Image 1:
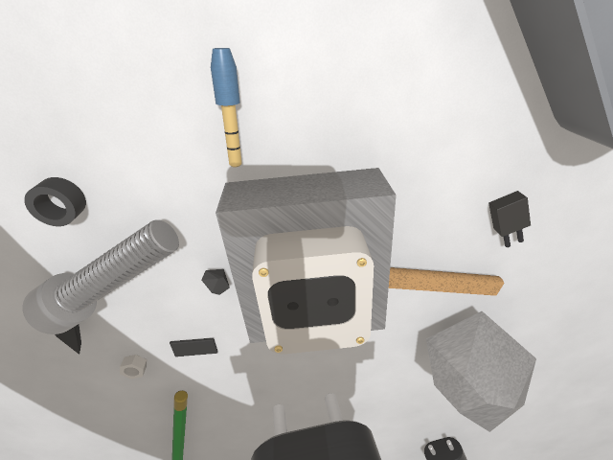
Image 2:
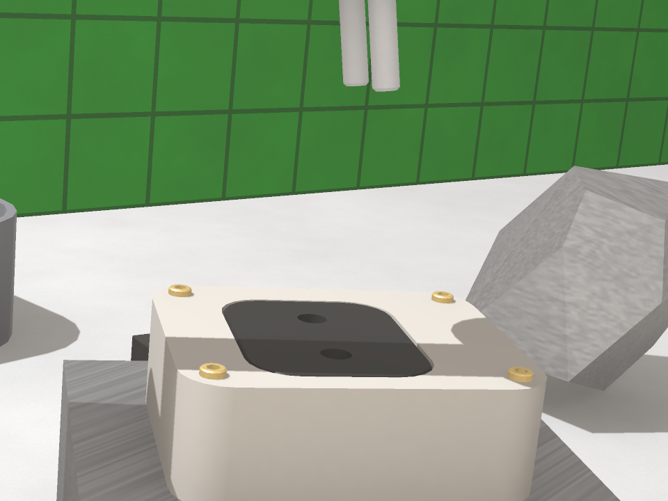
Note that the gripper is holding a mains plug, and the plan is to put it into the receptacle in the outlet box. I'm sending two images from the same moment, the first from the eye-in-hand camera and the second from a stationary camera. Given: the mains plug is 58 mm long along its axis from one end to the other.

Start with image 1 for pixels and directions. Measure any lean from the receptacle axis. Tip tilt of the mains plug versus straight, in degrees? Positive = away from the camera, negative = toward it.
+8°
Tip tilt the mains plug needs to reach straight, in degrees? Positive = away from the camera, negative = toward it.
-8°
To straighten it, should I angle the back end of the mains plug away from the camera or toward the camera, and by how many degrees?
Away from the camera, 8 degrees
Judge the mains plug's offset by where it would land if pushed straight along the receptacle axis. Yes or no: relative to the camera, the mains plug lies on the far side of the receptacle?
Yes
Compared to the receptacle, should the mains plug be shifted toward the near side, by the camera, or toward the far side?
Toward the near side, 2.0 mm.
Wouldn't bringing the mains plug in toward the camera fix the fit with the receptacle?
Yes
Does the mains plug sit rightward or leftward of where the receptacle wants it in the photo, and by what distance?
Leftward, 6.9 mm
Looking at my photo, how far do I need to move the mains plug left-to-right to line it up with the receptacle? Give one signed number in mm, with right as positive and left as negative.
+6.9 mm
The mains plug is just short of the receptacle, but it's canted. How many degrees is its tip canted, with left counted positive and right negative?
+6°
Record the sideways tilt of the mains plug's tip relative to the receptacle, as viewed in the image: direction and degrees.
Left, 6°
